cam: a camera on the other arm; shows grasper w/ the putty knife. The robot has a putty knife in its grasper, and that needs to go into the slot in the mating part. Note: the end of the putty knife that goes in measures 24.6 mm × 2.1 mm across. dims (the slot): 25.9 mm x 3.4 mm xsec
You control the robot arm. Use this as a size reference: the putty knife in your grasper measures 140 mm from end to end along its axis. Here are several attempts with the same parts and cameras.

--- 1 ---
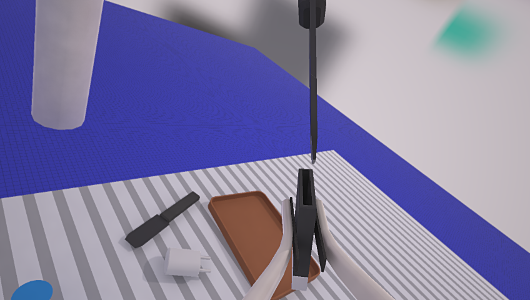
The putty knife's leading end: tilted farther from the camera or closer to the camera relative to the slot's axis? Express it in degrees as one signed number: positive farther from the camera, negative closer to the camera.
-33
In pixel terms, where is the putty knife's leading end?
[313, 162]
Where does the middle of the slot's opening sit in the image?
[306, 185]

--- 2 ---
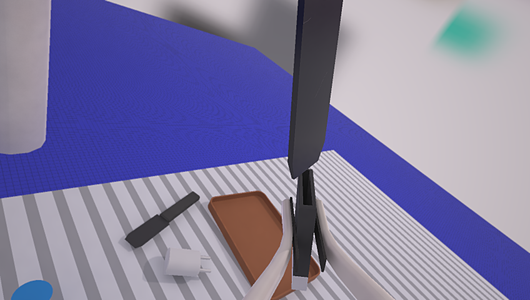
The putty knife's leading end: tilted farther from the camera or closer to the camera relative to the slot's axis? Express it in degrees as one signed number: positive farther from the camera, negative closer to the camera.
0
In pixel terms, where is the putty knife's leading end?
[305, 169]
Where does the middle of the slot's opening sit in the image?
[306, 185]
